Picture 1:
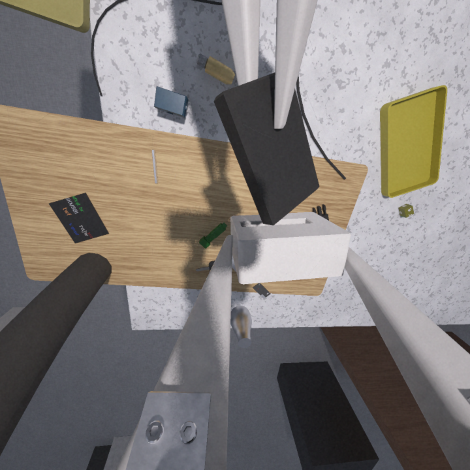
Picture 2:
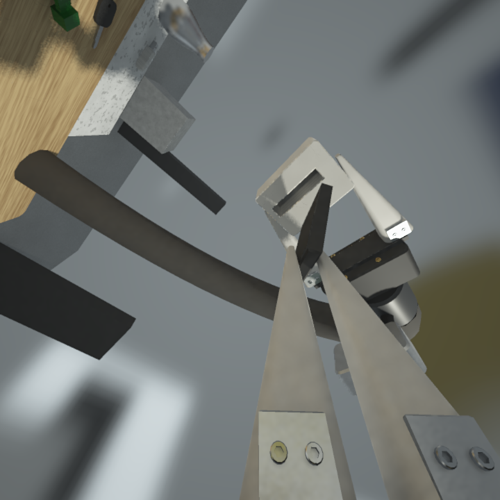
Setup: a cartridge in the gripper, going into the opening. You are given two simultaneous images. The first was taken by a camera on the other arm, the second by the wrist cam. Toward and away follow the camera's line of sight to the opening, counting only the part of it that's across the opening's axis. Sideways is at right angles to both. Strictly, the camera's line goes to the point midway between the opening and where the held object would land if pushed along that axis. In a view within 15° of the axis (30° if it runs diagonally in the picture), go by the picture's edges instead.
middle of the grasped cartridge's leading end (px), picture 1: (293, 206)
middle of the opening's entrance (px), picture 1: (275, 222)
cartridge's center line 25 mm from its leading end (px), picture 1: (278, 159)
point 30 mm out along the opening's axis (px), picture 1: (278, 170)
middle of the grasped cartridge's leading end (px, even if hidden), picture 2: (316, 207)
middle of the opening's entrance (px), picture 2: (296, 194)
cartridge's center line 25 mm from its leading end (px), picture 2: (310, 231)
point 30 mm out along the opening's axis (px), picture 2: (301, 208)
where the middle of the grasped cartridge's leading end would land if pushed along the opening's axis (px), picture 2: (313, 201)
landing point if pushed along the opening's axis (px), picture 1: (291, 228)
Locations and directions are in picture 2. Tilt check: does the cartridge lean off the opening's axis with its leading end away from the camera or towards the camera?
towards
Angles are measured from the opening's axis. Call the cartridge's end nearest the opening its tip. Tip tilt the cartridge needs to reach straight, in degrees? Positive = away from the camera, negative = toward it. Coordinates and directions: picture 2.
+11°
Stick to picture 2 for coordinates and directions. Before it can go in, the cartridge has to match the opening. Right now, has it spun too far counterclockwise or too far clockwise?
counterclockwise
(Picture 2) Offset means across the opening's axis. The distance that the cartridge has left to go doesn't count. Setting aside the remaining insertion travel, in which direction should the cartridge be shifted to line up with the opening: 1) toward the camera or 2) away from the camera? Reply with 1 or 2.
1
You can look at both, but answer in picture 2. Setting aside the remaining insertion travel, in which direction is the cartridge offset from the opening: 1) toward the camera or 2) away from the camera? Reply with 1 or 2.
2
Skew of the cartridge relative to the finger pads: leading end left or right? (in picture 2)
right
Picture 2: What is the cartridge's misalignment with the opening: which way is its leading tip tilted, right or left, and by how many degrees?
Right, 20 degrees
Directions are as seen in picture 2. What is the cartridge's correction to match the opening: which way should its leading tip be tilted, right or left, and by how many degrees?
Left, 20 degrees
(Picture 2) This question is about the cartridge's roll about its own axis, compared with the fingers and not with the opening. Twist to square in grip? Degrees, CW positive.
-8°
